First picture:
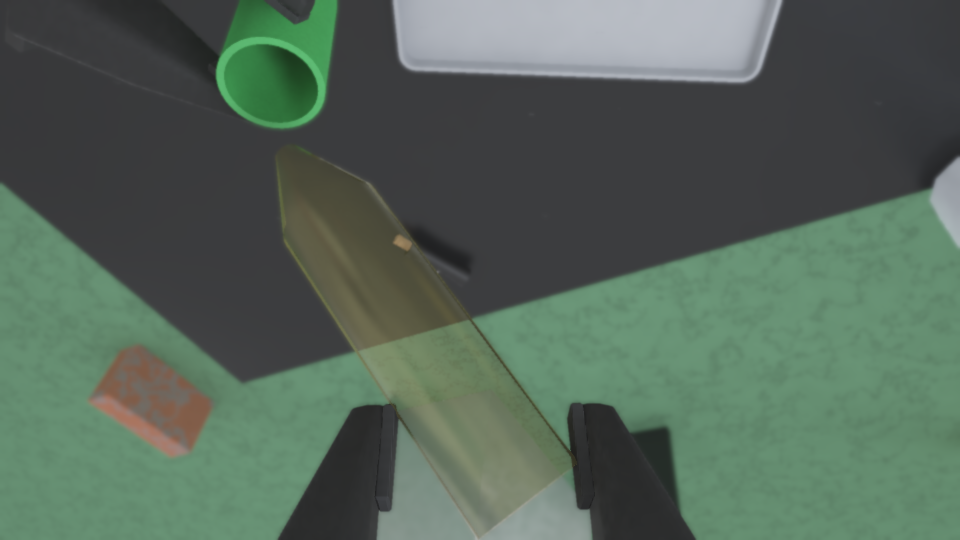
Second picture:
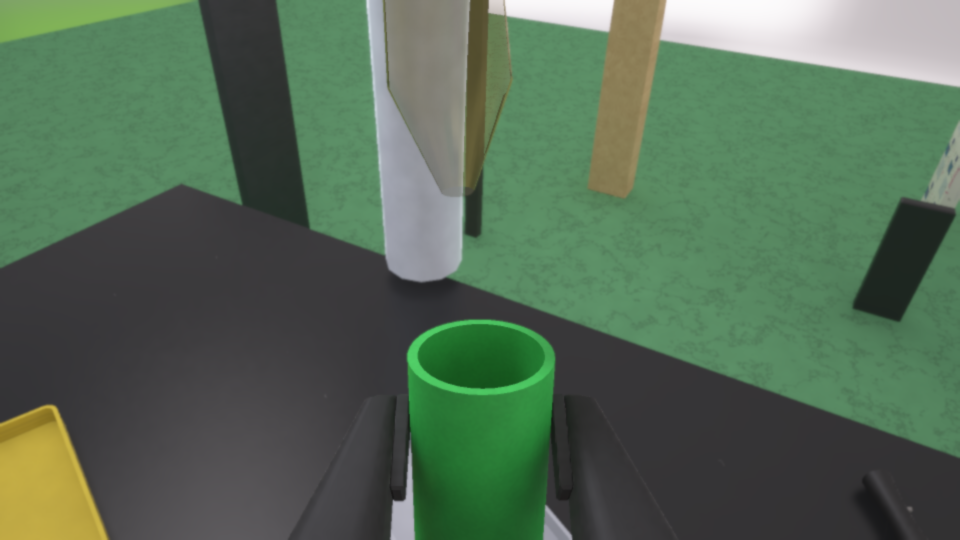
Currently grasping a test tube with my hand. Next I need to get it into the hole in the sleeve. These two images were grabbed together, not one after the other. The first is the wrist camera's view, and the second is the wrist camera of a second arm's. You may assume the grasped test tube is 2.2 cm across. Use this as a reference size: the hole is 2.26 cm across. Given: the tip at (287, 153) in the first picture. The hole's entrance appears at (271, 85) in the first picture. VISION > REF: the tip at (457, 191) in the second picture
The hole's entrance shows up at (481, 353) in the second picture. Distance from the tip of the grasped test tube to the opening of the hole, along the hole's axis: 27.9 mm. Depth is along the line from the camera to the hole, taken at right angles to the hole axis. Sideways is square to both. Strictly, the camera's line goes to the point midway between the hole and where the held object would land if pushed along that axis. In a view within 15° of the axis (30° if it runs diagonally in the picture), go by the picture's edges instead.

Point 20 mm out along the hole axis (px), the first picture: (260, 134)
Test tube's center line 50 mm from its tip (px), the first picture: (408, 328)
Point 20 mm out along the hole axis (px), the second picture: (482, 247)
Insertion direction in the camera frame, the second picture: [-0.01, 0.92, 0.38]
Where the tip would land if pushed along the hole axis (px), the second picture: (458, 337)
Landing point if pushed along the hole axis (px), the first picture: (300, 82)
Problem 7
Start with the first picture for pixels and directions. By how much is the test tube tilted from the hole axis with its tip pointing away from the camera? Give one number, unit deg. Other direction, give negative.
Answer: -1
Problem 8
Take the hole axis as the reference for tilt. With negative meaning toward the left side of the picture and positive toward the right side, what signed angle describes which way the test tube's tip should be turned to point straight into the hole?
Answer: +34°
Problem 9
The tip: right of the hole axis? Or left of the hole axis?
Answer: Right
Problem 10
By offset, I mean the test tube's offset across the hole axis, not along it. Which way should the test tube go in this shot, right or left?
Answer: It should go left.
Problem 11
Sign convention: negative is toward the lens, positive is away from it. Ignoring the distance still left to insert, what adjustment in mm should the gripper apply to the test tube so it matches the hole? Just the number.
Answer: 3.2
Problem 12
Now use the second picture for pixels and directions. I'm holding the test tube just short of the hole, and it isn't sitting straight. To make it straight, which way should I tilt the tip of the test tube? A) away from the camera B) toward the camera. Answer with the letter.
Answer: A
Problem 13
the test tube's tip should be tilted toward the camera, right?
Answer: no
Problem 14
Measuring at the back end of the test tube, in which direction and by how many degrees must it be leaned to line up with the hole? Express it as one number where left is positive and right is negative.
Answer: -4°
